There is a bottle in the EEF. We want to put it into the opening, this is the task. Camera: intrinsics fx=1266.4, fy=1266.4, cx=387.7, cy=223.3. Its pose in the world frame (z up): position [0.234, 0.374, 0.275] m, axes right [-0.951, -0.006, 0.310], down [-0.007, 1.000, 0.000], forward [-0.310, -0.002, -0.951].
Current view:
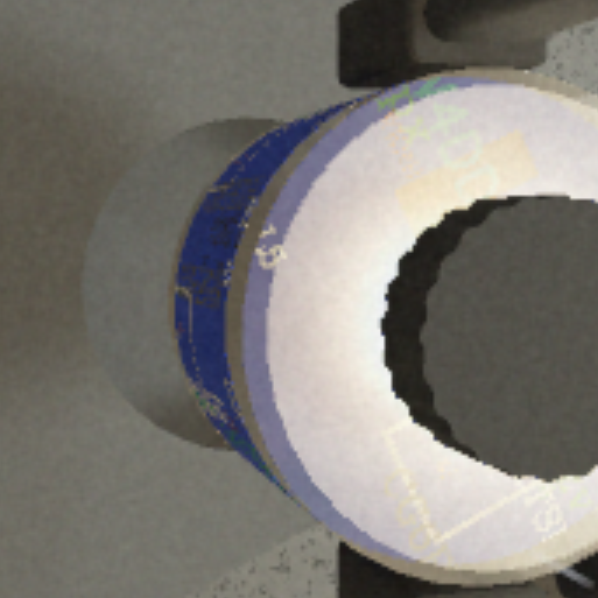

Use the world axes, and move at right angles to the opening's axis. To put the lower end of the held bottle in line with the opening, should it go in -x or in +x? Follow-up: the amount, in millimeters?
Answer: 5.1 mm +x
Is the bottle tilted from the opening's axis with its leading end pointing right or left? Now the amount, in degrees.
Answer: 0 degrees
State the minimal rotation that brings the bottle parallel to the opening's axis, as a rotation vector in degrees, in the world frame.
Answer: [0, 0, 0]
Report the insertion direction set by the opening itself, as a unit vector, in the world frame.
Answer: [0.00, 0.00, -1.00]
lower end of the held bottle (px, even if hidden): (354, 298)
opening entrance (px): (253, 284)
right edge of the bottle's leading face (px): (514, 295)
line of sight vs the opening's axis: 12 degrees
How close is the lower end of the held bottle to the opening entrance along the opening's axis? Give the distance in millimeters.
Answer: Hard to tell from nearly end-on: about 34 to 57 mm. A look from the side would help.
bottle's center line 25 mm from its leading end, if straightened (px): (412, 309)
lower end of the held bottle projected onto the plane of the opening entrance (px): (281, 284)
